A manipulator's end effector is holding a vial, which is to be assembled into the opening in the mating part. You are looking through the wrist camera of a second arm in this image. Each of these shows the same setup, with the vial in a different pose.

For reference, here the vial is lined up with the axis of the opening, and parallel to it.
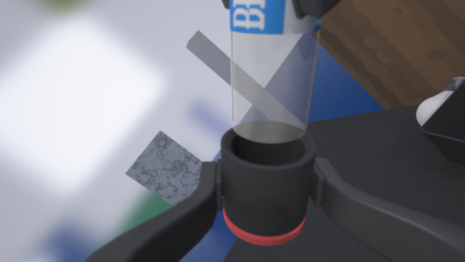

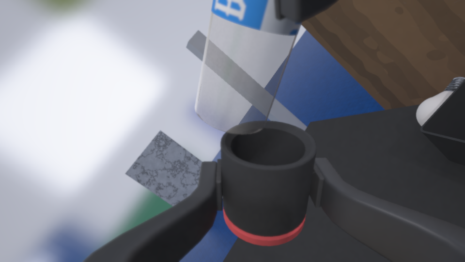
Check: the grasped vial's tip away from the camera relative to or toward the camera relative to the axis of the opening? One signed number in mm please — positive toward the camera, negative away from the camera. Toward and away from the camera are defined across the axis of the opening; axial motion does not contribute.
-2.3
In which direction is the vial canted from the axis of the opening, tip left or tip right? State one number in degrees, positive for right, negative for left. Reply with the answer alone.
-14
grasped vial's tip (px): (230, 115)
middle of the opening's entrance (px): (267, 140)
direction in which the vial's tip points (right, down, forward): [-0.23, 0.82, 0.53]

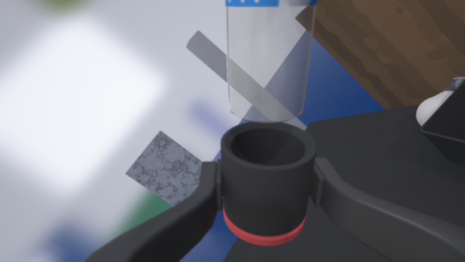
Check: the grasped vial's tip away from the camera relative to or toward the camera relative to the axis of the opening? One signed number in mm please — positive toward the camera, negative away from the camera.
-1.9
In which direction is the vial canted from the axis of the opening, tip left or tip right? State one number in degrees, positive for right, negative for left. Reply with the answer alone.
0
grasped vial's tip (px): (265, 108)
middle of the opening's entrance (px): (267, 140)
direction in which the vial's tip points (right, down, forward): [0.02, 0.88, 0.47]

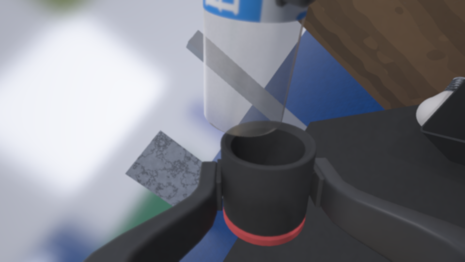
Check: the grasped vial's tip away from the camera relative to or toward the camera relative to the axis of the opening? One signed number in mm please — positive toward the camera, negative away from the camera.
3.7
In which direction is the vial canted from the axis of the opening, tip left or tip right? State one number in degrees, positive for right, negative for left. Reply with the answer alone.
-5
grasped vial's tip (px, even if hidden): (243, 114)
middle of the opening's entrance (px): (267, 140)
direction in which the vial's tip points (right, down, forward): [-0.06, 0.79, 0.61]

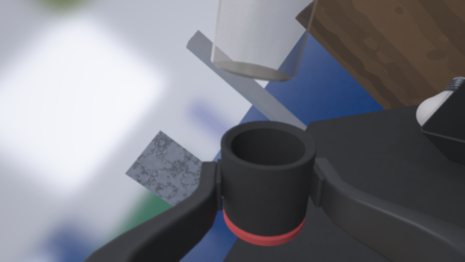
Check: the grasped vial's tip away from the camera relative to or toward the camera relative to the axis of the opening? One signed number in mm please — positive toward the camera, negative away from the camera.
4.3
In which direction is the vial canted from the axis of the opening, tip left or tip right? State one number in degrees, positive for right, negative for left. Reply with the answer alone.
-10
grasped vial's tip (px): (252, 70)
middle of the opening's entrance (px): (267, 140)
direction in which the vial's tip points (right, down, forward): [-0.17, 0.89, 0.42]

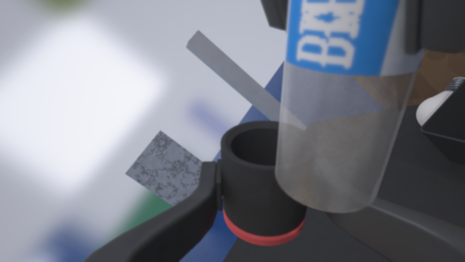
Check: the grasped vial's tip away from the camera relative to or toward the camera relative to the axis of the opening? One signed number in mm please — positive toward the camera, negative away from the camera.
20.9
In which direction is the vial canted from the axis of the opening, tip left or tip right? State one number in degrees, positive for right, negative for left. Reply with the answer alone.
0
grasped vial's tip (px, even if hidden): (323, 179)
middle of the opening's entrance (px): (267, 140)
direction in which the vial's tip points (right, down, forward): [0.02, 0.88, 0.47]

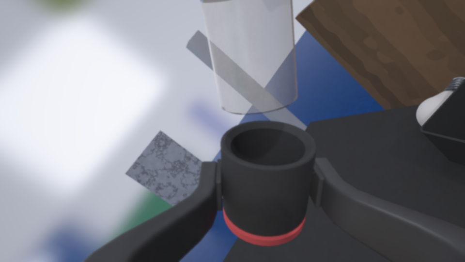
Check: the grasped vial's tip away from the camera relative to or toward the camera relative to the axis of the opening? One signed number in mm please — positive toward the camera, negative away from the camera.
0.7
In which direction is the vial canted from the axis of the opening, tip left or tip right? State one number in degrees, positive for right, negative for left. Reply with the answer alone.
9
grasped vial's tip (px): (258, 102)
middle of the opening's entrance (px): (267, 140)
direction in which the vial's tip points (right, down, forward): [0.16, 0.91, 0.39]

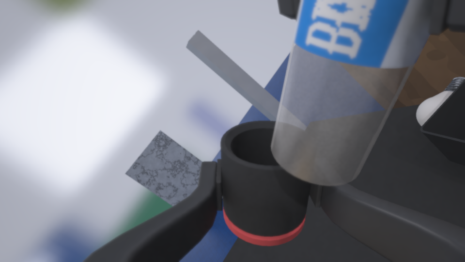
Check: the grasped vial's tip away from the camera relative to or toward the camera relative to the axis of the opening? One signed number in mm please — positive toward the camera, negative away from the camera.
13.0
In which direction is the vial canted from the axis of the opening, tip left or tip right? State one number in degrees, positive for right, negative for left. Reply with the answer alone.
-7
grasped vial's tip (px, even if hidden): (313, 155)
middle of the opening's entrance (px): (267, 140)
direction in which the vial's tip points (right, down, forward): [-0.07, 0.81, 0.58]
